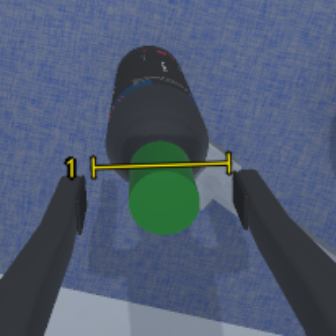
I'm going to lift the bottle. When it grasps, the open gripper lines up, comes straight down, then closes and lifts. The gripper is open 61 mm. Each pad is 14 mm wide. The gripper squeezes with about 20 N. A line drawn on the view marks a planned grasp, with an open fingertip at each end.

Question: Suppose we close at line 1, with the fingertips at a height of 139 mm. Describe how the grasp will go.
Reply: It's held firmly, and lifts cleanly.
